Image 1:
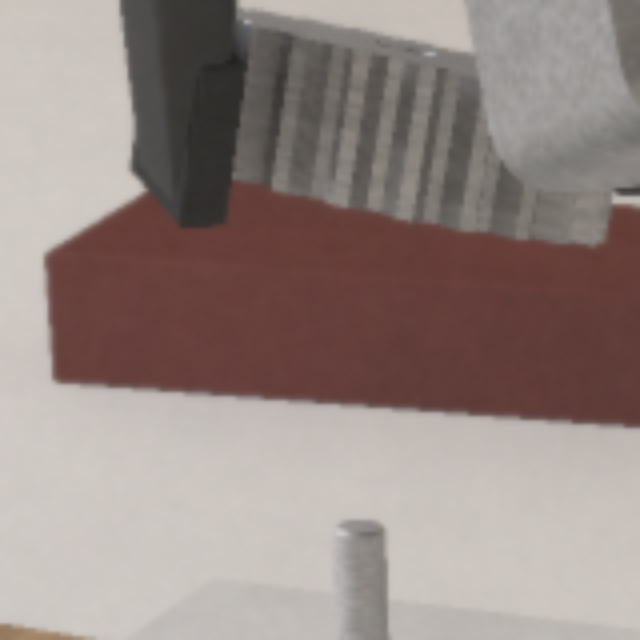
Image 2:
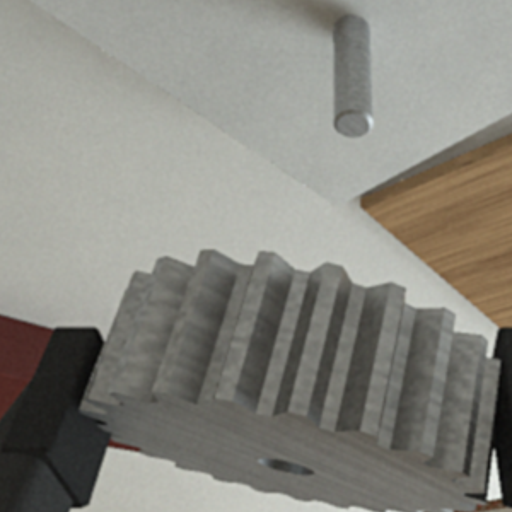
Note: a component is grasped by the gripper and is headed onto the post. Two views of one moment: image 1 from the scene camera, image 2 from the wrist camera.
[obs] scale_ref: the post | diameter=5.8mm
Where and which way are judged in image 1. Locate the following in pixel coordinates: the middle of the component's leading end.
(384, 194)
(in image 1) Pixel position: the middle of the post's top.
(359, 525)
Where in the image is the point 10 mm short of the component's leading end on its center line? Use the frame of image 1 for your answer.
(399, 97)
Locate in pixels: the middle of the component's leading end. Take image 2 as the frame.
(314, 353)
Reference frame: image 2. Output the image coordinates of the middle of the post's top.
(353, 126)
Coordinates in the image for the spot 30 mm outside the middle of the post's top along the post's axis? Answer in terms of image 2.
(356, 311)
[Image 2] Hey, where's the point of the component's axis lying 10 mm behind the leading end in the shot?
(296, 428)
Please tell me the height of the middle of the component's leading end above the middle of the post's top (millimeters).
35
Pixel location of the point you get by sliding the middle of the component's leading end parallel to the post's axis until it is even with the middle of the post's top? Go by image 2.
(317, 137)
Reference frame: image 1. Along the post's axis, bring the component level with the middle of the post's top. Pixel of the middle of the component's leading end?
(392, 513)
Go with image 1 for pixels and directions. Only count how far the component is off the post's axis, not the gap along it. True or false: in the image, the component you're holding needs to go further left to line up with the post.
True
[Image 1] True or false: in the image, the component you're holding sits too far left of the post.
False
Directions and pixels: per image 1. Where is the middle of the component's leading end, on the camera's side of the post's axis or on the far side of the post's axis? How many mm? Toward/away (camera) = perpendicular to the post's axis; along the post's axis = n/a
5 mm to the far side
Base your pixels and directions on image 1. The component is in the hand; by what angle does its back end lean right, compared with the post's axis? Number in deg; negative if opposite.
11
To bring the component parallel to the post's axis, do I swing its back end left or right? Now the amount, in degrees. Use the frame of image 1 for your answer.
11 degrees left
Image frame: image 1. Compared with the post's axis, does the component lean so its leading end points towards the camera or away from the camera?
towards
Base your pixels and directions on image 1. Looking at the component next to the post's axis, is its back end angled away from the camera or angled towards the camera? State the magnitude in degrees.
6 degrees away
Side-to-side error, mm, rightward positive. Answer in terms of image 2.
-5 mm
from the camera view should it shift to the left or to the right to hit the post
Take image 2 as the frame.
to the right
